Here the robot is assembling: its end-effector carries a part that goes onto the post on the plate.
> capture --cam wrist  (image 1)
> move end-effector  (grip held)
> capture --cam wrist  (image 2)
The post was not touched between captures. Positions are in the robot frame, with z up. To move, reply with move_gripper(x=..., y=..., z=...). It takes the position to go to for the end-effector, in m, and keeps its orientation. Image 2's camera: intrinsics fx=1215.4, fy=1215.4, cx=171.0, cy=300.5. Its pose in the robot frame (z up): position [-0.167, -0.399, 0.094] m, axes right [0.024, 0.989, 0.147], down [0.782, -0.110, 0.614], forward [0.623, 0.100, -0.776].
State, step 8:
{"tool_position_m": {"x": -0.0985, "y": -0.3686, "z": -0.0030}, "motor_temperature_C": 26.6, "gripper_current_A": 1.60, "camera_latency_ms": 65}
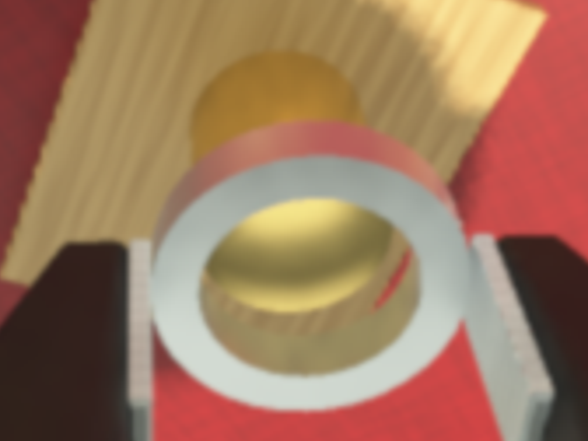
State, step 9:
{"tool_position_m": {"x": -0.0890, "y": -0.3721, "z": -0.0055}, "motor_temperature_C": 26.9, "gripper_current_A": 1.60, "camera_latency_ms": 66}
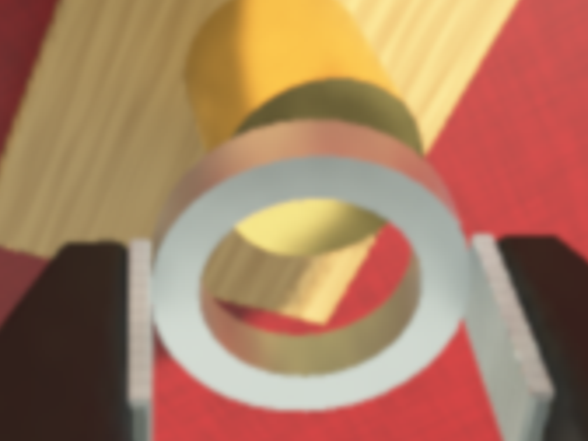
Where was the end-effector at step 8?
{"x": -0.0985, "y": -0.3686, "z": -0.0030}
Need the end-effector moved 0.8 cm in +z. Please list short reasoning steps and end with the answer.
Now at {"x": -0.0890, "y": -0.3721, "z": -0.0055}
Move by {"x": 0.0000, "y": 0.0000, "z": 0.0080}
x: -0.0890 + 0.0000 = -0.0890
y: -0.3721 + 0.0000 = -0.3721
z: -0.0055 + 0.0080 = 0.0025
=> move_gripper(x=-0.0890, y=-0.3721, z=0.0025)
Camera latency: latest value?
66 ms
